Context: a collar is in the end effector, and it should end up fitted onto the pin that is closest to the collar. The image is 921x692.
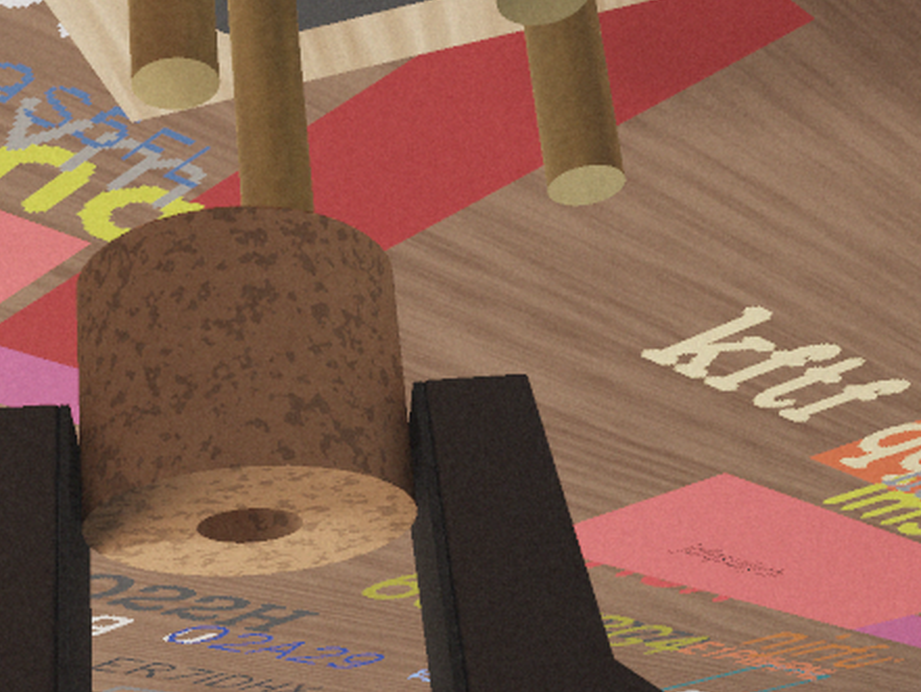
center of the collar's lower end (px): (234, 284)
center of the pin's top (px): (175, 84)
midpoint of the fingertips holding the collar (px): (244, 440)
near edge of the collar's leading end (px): (232, 203)
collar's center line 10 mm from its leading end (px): (243, 420)
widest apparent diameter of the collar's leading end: 316 px
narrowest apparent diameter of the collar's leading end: 148 px
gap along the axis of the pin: 16.4 mm
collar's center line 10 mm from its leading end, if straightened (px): (243, 420)
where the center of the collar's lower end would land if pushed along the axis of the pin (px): (221, 80)
